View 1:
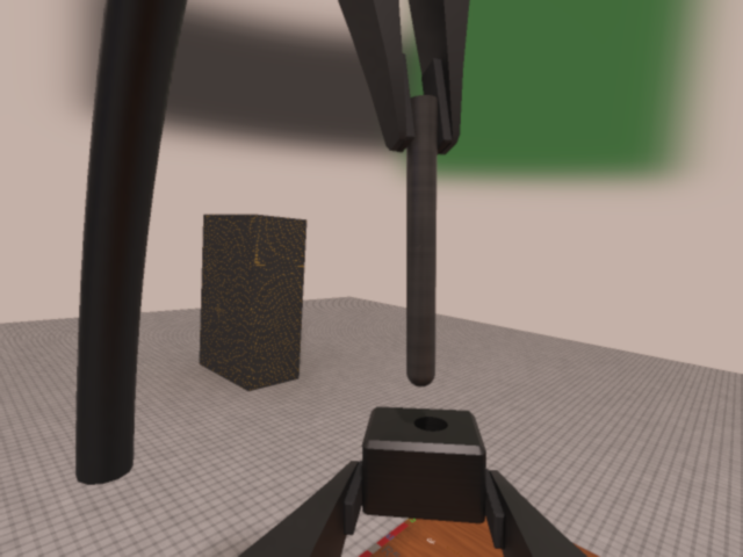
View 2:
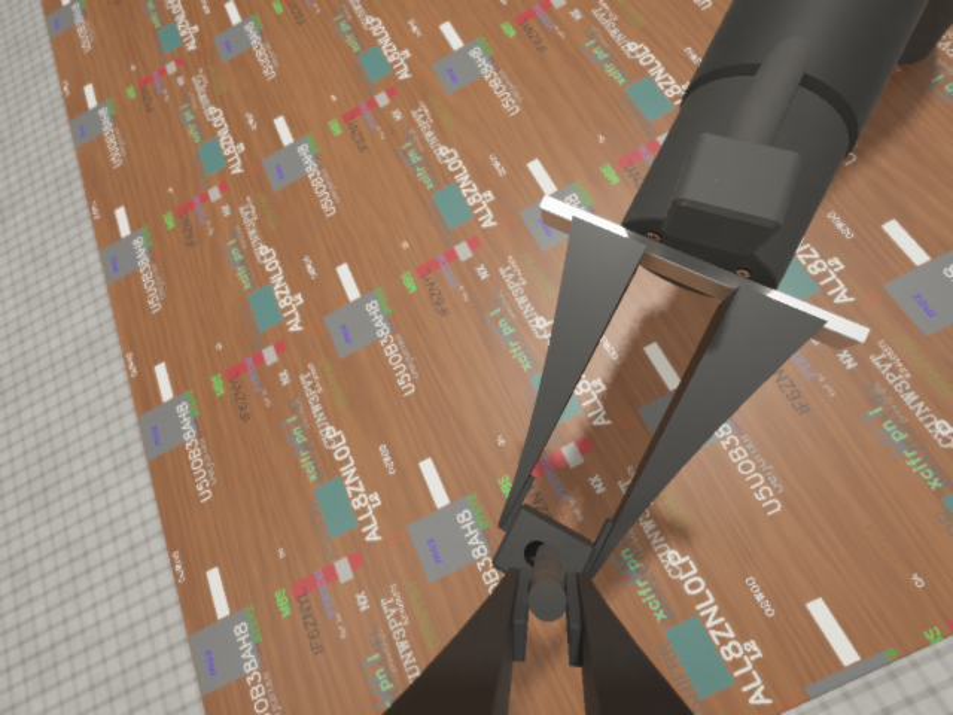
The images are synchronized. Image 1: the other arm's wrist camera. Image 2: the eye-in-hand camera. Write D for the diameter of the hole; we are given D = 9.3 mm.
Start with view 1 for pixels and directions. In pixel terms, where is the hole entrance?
(430, 423)

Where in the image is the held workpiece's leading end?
(420, 386)

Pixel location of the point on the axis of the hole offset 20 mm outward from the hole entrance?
(431, 352)

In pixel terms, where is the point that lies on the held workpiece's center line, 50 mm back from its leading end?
(421, 195)

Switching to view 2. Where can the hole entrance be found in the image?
(537, 554)

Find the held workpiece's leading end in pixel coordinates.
(547, 554)

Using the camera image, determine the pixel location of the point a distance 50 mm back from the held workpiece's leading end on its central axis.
(547, 580)

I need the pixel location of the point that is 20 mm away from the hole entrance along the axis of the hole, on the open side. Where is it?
(535, 561)

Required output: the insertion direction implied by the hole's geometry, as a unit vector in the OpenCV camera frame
[0.14, 0.24, 0.96]

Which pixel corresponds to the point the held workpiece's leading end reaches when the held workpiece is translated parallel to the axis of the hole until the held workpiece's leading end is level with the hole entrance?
(547, 550)

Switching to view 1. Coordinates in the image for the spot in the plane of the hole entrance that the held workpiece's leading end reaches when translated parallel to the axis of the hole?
(420, 428)

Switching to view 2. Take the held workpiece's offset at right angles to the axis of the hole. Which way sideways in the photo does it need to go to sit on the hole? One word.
left

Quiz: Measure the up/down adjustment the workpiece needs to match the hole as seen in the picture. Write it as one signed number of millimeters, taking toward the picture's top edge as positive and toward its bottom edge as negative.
-1 mm

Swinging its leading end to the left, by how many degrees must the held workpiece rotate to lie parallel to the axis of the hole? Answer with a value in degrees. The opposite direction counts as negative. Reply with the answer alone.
0
